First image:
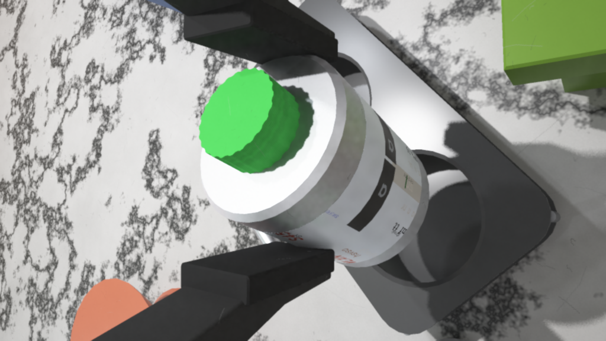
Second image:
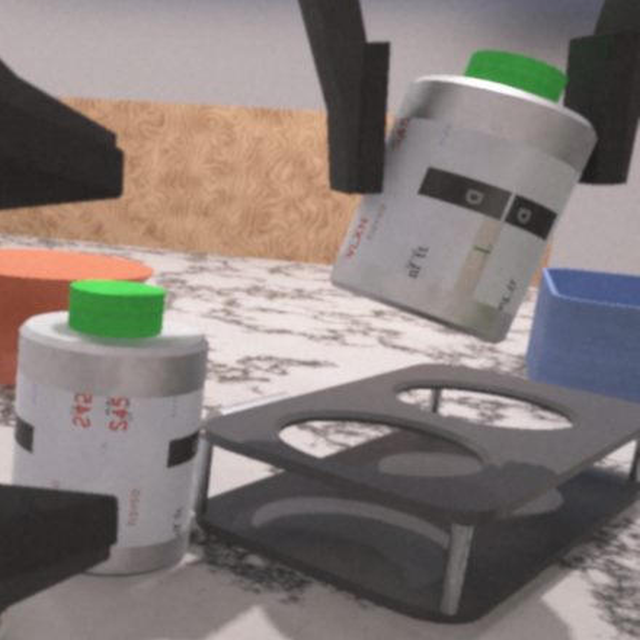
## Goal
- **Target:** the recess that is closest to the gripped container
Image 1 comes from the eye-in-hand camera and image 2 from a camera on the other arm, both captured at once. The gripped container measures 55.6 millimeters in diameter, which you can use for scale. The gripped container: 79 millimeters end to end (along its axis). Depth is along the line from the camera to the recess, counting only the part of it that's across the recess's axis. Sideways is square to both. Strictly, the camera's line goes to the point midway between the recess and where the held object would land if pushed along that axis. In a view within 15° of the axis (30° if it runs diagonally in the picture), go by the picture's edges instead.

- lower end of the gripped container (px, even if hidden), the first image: (365, 200)
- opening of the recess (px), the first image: (412, 217)
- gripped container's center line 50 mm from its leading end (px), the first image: (295, 152)
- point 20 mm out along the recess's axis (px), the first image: (396, 216)
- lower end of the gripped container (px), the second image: (411, 314)
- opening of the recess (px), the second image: (378, 439)
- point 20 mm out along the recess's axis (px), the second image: (388, 379)
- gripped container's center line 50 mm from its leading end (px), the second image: (478, 161)
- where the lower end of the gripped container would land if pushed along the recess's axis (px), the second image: (391, 435)
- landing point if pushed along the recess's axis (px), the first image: (402, 204)
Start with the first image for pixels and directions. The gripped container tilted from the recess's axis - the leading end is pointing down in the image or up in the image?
down
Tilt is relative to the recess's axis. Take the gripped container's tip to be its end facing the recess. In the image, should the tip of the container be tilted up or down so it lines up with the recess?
up
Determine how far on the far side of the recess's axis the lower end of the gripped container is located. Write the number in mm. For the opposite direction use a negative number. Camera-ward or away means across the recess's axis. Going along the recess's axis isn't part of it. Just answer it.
6
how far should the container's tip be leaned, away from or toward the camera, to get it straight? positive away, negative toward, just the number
+2.8°
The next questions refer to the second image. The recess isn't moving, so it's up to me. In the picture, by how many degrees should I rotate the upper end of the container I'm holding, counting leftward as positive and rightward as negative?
13.8°
